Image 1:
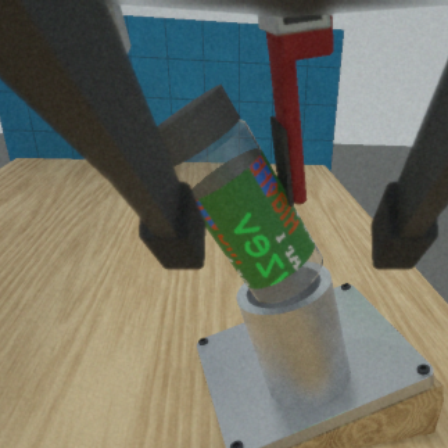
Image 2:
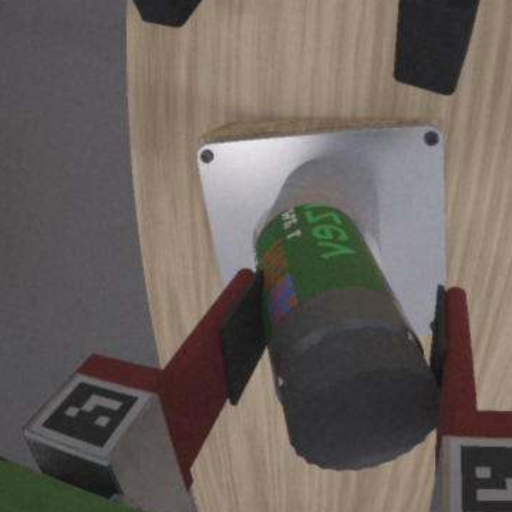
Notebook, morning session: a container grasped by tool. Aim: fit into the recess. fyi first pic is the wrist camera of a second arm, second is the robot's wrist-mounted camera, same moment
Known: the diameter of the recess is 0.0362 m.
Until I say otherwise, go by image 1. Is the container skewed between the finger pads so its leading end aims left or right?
Right
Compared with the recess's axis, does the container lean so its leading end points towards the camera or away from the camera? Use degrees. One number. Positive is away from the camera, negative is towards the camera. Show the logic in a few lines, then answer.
If it were straight, the container would be seen about 61° from end-on
It's seen about 65° from end-on
Its rear end leans 65 - 61 = 4° away from the camera, so its leading end points towards the camera
Final answer: -4
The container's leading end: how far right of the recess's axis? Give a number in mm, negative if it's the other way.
4.0
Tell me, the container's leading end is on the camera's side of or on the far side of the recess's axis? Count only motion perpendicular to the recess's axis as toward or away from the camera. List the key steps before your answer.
Image 1: leading end at [290, 280], recess at [283, 286]
Image 2: leading end at [304, 238], recess at [316, 266]
Let g be the gap along the axis, d the offset away from image 1's camera, and s the offset to the right in image 1
s ≈ 4.0 mm
In image 1 it looks 1.6 mm out along the axis: 0.87 g + 0.49 d = 1.6
In image 2 it looks -8.0 mm out along the axis: 0.49 g + 0.87 d + 0.09 s = -8.0
Solving: g = 10.6 mm, d = -15.6 mm
Final answer: Camera's side
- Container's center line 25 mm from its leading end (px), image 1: [260, 232]
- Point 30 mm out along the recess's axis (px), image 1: [266, 227]
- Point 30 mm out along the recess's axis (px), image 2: [307, 314]
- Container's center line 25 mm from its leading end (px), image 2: [318, 282]
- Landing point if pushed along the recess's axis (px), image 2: [307, 225]
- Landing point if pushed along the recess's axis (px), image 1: [296, 300]
